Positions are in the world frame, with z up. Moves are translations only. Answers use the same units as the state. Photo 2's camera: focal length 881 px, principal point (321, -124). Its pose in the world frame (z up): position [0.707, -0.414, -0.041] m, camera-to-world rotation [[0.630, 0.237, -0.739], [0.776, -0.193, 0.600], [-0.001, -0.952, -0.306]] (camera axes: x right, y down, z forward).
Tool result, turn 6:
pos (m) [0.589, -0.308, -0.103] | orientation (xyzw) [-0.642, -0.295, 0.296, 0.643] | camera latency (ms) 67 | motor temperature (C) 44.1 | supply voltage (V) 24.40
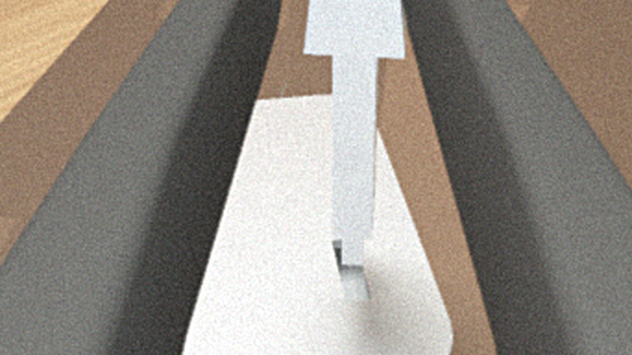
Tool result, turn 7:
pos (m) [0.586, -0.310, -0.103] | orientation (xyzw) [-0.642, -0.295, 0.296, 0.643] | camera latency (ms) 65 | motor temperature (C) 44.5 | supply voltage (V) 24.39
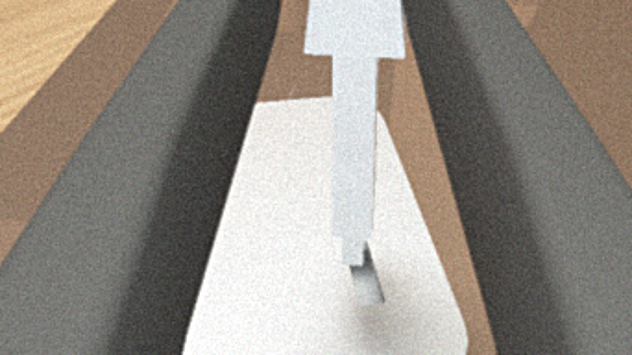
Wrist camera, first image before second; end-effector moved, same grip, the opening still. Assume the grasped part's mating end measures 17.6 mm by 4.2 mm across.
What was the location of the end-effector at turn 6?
[0.589, -0.308, -0.103]
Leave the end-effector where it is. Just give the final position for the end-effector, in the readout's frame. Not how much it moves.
[0.586, -0.310, -0.103]
